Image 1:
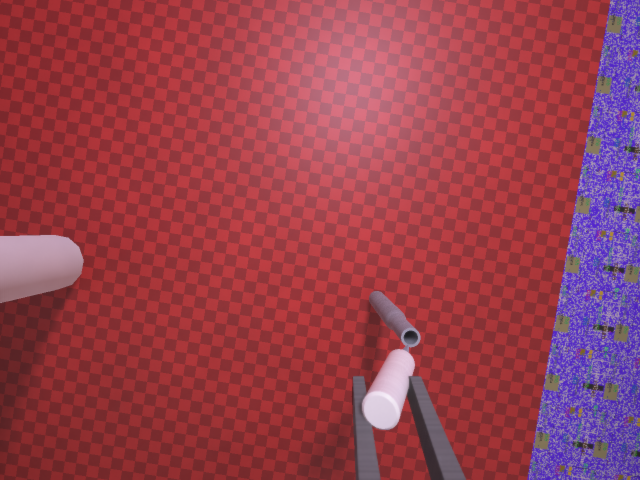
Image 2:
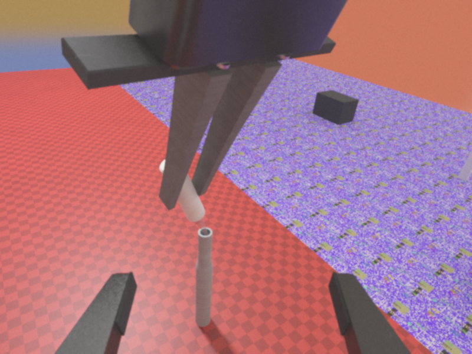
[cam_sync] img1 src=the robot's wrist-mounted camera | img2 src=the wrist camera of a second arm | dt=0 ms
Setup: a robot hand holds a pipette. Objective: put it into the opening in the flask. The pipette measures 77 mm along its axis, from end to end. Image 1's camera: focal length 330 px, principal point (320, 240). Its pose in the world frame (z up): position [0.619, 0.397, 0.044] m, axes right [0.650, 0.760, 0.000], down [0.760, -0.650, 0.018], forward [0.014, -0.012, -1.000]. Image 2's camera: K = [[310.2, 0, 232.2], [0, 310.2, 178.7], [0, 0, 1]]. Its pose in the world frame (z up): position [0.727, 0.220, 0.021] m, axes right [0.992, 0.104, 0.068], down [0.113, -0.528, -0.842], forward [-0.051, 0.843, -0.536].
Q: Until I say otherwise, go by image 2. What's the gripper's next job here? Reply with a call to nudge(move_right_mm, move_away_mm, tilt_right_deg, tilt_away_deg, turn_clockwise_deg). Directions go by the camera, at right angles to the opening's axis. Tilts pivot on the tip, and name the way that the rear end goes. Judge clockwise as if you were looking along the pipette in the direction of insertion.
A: nudge(-1.3, 4.7, 17, 14, 0)
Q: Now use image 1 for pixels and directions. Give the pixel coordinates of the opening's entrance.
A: (410, 337)
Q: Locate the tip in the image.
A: (407, 346)
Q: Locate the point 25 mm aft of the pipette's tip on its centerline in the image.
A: (401, 361)
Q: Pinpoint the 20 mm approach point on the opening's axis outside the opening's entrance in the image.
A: (421, 349)
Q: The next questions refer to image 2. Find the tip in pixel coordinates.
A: (206, 235)
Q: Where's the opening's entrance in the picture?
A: (205, 232)
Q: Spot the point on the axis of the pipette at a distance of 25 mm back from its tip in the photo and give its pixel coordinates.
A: (196, 215)
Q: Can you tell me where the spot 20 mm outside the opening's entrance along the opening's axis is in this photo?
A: (205, 211)
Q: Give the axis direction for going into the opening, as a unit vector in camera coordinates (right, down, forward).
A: [-0.07, 0.84, 0.54]
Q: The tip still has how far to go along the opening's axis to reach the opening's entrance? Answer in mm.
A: 1.3 mm
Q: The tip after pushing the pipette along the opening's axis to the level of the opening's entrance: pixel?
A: (206, 236)
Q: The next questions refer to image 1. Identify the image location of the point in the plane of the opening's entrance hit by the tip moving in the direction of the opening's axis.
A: (407, 345)
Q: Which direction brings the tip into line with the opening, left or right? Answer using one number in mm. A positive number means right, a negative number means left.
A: 2.1
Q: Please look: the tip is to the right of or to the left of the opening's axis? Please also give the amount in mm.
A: 2.1 mm left
